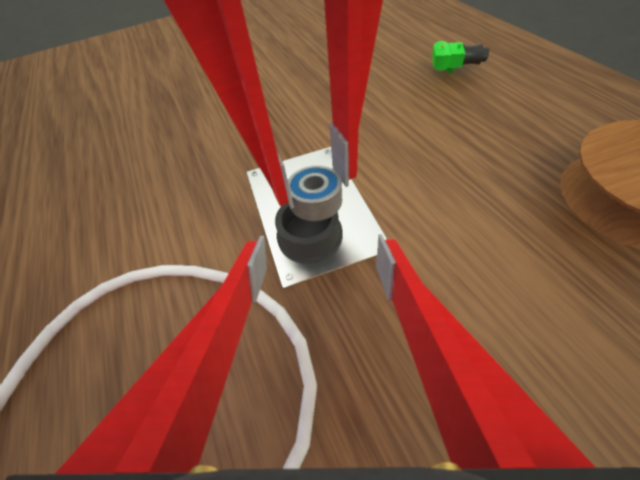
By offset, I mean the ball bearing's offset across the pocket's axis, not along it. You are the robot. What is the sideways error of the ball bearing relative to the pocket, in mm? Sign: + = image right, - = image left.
+7.3 mm
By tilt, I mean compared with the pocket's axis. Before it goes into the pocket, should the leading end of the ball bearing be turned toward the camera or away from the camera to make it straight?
away
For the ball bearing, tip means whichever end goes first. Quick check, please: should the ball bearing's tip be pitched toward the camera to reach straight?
No
